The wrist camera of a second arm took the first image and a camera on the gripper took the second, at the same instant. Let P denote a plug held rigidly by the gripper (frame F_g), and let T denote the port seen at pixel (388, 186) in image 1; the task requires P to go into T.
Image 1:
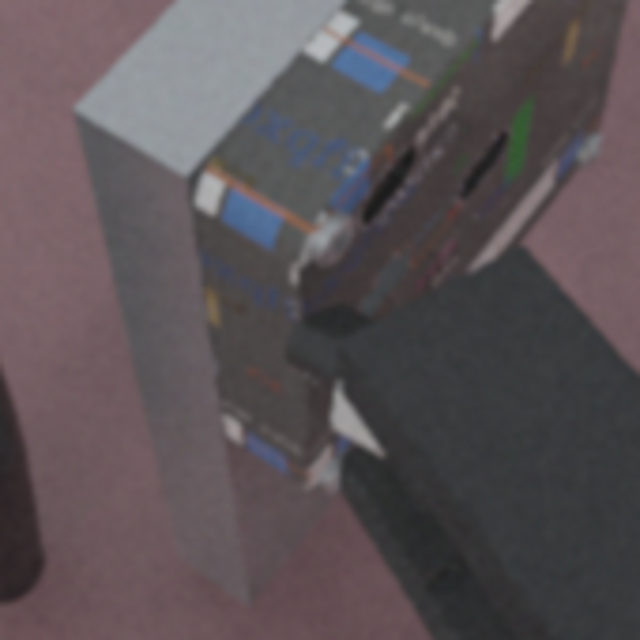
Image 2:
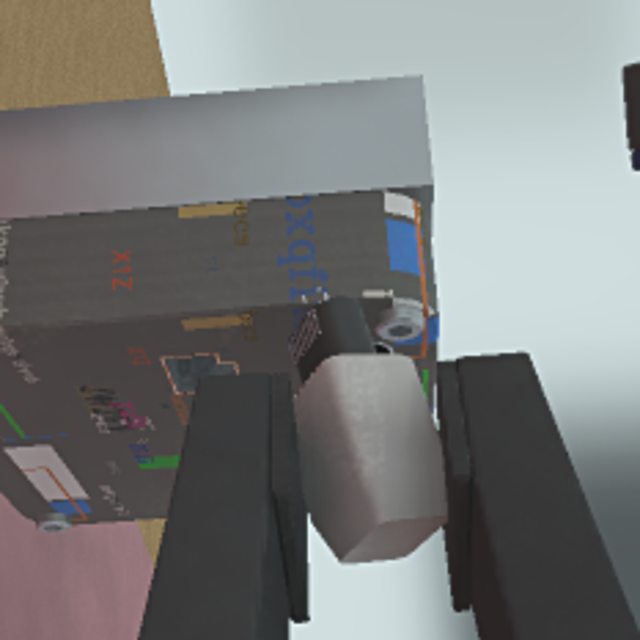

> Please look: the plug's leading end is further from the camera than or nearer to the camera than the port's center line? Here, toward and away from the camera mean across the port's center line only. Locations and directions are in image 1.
nearer

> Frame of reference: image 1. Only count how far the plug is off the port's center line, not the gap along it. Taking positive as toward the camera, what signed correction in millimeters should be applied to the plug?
-5.3 mm

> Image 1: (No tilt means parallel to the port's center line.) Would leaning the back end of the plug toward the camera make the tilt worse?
Yes

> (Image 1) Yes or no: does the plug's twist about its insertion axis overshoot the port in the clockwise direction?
Yes

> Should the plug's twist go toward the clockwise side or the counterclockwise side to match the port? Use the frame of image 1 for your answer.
counterclockwise

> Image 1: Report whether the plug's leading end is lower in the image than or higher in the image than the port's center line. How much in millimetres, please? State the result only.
20.2 mm lower

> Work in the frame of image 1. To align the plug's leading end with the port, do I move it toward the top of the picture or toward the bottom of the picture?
up

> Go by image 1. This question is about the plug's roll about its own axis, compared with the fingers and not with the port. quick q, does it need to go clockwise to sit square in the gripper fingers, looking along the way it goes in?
no

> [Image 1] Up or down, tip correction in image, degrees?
Up 3°

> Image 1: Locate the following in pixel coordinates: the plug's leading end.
[315, 333]

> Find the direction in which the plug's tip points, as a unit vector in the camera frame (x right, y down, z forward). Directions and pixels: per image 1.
[-0.73, -0.43, 0.53]

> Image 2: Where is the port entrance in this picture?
[363, 361]

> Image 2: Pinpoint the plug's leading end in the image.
[323, 322]

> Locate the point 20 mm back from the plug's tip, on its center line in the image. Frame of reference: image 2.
[369, 463]

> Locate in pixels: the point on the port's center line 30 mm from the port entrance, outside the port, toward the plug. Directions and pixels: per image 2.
[378, 568]

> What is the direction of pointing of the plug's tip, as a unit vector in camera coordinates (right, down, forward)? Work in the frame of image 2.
[-0.27, -0.87, 0.42]

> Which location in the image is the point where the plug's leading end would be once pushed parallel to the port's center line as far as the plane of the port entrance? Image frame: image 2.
[322, 298]

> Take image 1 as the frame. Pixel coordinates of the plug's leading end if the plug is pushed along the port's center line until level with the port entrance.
[293, 319]
